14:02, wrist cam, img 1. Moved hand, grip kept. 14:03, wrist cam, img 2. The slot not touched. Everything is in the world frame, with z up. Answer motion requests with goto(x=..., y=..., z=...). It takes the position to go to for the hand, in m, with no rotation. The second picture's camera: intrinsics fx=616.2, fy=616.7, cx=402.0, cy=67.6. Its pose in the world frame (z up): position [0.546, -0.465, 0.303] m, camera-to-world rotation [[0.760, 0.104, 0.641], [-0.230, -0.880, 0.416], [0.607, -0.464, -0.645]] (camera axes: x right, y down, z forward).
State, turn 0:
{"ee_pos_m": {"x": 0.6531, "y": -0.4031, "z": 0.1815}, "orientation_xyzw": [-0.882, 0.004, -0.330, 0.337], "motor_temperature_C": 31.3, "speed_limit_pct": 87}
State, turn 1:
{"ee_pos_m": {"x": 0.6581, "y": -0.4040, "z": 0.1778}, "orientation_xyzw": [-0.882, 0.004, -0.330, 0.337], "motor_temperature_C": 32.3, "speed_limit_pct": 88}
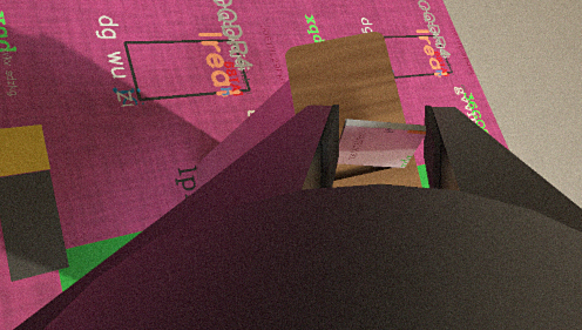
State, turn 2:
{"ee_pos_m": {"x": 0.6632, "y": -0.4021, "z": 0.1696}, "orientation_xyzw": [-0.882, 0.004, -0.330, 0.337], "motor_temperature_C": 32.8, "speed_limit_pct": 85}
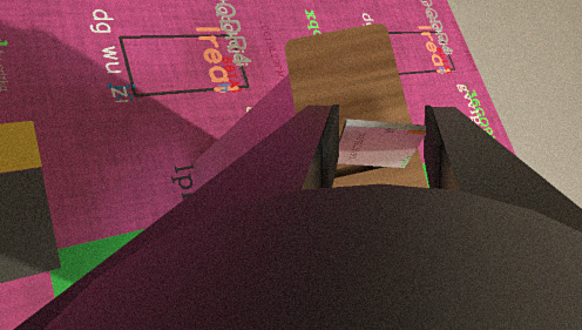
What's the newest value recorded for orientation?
[-0.882, 0.004, -0.330, 0.337]

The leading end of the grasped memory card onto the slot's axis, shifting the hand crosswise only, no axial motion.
goto(x=0.6631, y=-0.4008, z=0.1695)
